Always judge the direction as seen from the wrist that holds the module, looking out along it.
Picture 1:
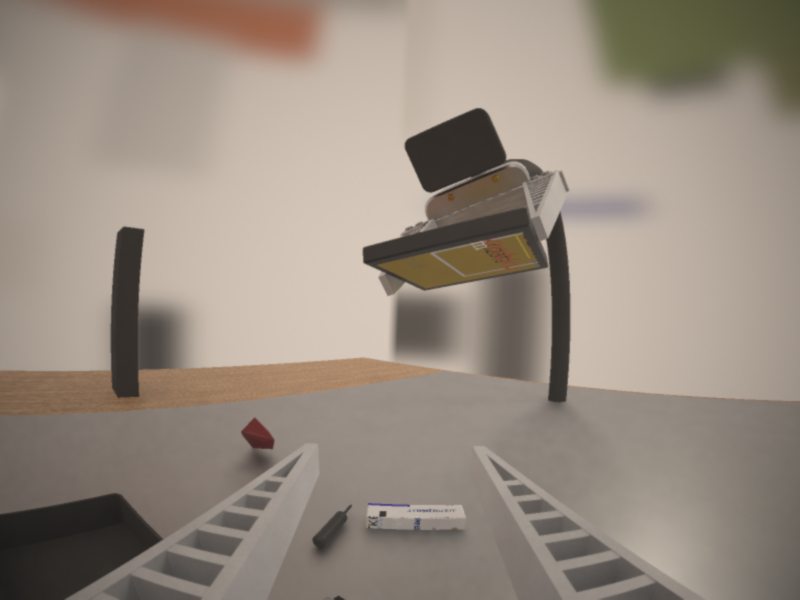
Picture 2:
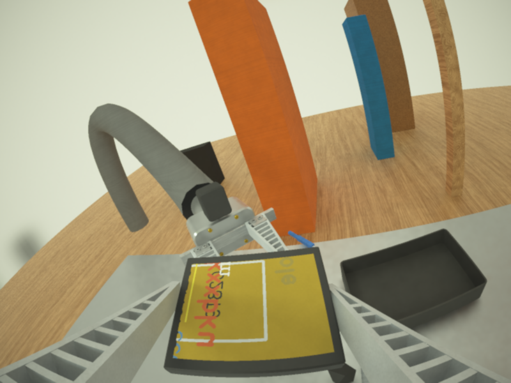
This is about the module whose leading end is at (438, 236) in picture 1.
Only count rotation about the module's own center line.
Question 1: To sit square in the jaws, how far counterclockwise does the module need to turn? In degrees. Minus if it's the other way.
-8.5

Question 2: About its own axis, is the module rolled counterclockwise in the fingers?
yes
